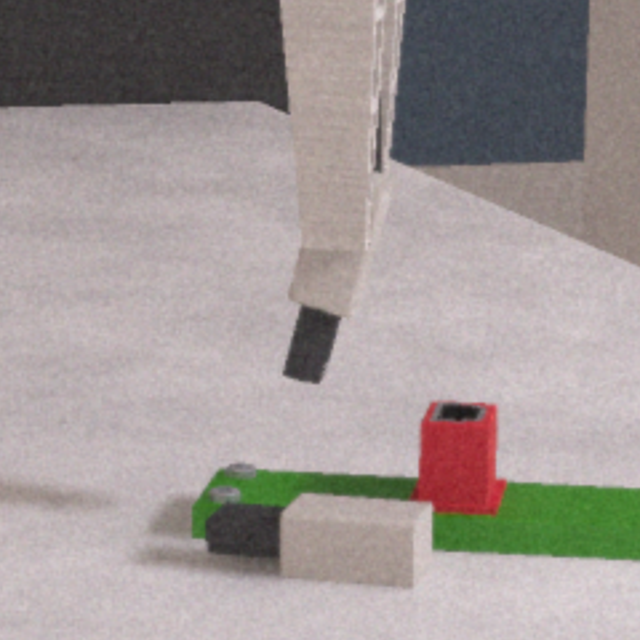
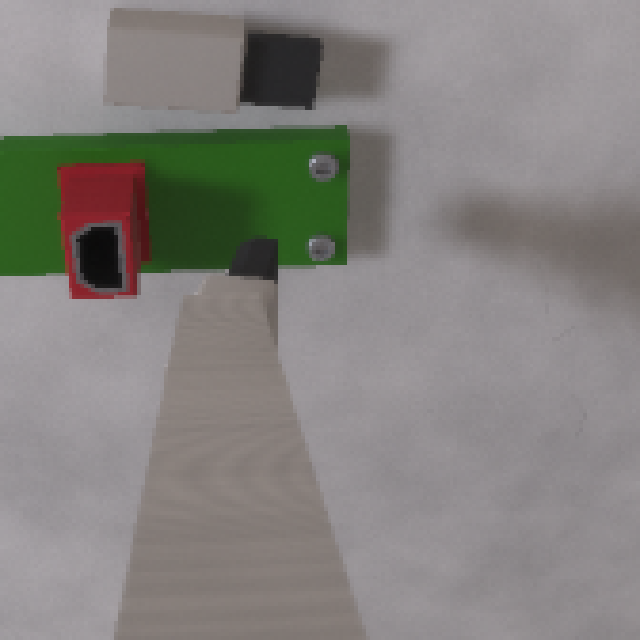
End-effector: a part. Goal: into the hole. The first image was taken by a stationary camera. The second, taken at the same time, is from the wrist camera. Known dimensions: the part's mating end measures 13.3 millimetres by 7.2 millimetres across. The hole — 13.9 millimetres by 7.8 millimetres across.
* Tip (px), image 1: [304, 374]
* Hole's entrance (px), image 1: [459, 412]
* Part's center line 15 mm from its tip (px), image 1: [324, 301]
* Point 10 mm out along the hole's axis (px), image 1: [460, 362]
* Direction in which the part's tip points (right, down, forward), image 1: [-0.29, 0.89, 0.36]
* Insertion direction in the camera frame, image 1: [-0.03, 0.93, 0.36]
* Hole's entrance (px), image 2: [99, 258]
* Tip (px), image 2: [259, 266]
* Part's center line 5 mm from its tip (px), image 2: [253, 281]
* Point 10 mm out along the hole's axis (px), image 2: [95, 288]
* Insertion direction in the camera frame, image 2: [-0.10, -0.47, 0.88]
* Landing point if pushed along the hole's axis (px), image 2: [257, 247]
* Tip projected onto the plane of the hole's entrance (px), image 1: [304, 407]

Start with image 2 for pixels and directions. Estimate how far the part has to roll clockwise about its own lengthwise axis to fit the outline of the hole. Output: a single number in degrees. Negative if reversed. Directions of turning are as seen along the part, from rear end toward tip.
0.0

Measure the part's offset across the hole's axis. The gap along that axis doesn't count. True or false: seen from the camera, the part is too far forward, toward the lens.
True

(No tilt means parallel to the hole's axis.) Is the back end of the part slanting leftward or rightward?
It slants leftward.

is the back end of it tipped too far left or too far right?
left

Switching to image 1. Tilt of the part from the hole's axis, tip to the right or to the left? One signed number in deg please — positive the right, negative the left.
-14.7

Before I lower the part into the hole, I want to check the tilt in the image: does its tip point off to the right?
No
